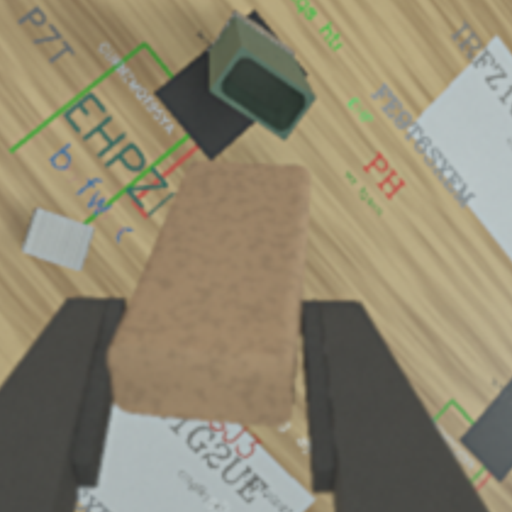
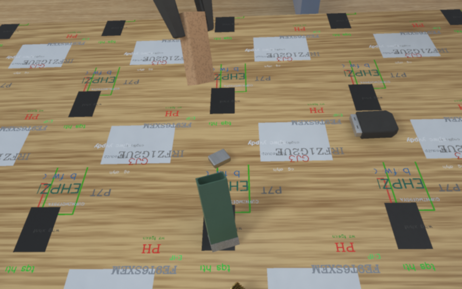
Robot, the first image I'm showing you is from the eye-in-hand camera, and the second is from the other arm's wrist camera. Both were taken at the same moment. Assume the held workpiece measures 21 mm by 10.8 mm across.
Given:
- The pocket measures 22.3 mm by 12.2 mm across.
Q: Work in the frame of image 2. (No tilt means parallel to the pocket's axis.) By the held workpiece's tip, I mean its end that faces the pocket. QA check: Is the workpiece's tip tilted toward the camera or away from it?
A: The tip is tilted 11° toward the camera.
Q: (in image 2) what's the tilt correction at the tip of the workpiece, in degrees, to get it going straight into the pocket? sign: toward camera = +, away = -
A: -11°
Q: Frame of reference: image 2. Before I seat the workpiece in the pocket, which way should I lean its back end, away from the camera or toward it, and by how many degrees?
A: Toward the camera, by 11 degrees.
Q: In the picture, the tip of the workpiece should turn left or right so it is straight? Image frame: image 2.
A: right
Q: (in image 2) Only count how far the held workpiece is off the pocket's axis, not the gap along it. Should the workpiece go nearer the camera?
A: Yes
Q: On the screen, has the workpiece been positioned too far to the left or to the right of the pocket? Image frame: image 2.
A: It has been positioned too far to the right.
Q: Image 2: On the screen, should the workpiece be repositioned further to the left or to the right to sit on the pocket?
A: It should be repositioned further to the left.
